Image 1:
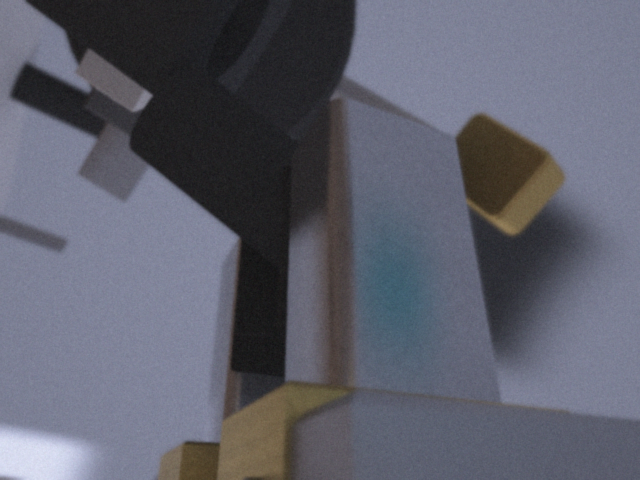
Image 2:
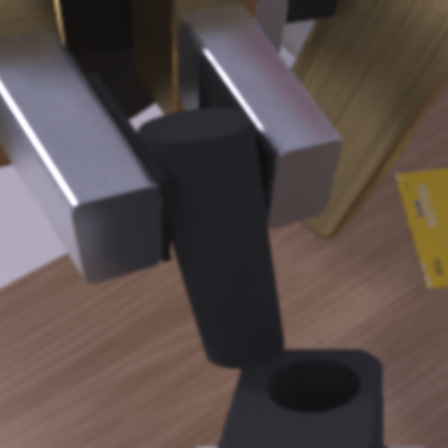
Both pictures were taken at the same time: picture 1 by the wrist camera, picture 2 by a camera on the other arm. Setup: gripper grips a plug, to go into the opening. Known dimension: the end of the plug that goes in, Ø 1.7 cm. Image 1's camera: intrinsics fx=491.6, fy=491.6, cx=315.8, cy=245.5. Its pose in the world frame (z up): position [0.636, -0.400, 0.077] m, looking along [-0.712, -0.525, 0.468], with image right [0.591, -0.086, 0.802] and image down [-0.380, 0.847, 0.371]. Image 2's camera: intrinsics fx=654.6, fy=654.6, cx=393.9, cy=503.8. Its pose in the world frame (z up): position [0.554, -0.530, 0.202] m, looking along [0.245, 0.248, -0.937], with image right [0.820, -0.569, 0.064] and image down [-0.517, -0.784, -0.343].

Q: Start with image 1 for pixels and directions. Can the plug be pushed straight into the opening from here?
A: No. Move the plug 16 mm toward the top of the picture and 11 mm further from the camera. Then slide it straight in.
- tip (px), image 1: x=165, y=109
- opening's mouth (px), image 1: x=238, y=33
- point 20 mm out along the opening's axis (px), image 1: x=334, y=106
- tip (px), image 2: x=245, y=346
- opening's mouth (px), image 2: x=313, y=385
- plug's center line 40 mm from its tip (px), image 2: x=196, y=127
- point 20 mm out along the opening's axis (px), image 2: x=303, y=284
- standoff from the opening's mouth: 0 mm
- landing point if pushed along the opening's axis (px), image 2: x=245, y=348
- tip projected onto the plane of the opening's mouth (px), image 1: x=163, y=107
